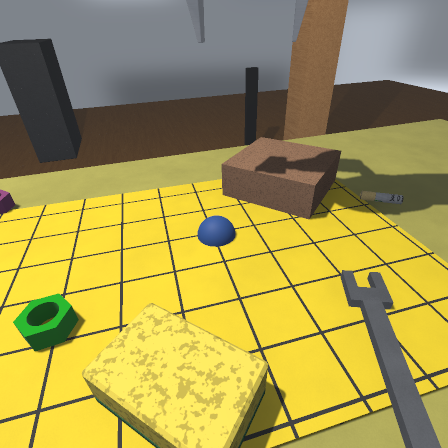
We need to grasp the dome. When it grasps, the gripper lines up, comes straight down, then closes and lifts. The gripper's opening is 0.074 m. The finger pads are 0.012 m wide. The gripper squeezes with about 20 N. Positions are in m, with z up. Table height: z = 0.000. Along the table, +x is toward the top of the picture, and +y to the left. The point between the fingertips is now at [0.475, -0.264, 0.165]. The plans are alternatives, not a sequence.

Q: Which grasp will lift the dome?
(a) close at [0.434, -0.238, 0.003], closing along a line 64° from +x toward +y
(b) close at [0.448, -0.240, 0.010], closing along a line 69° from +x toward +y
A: (a)
